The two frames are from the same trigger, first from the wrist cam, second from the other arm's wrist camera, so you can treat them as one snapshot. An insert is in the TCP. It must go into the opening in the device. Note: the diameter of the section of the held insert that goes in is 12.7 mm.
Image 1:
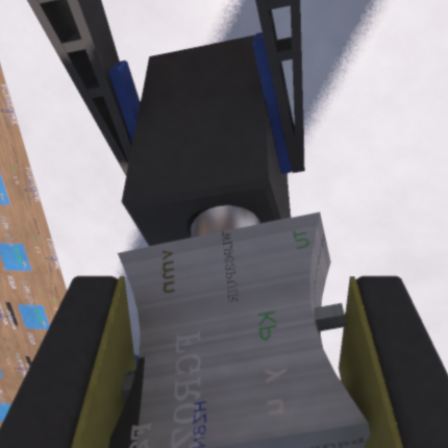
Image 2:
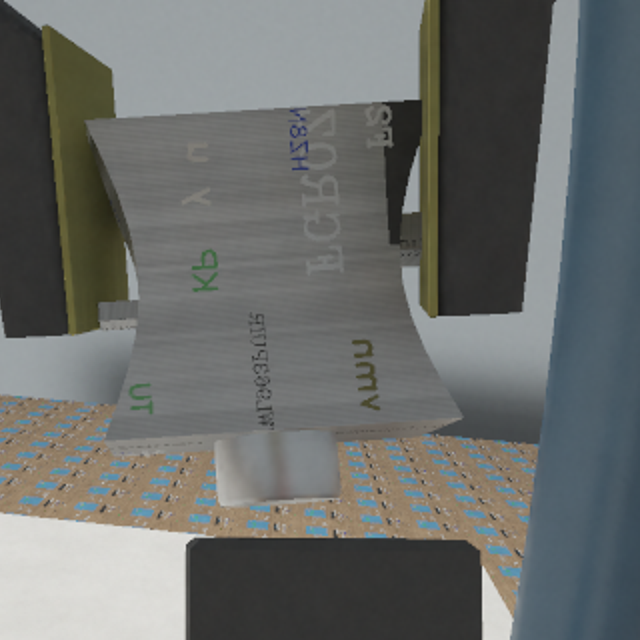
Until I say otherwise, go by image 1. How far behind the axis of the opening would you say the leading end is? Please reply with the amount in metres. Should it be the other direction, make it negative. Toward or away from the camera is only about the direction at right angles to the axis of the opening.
-0.0055
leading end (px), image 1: [225, 226]
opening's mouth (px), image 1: [220, 227]
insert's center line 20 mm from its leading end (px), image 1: [233, 330]
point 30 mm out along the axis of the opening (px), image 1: [215, 385]
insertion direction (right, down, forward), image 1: [0.00, -0.71, 0.70]
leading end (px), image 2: [279, 502]
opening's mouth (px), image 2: [296, 538]
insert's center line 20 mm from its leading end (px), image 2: [265, 313]
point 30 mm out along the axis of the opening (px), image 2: [295, 267]
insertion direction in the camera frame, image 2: [0.00, 1.00, -0.07]
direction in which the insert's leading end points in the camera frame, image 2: [0.07, 0.99, -0.08]
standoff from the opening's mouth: 0.0037 m
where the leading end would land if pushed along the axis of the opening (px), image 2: [279, 538]
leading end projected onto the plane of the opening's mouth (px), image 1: [226, 210]
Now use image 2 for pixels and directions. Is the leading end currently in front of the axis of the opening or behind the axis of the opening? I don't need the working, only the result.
in front
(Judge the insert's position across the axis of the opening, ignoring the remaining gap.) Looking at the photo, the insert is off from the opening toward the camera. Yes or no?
Yes
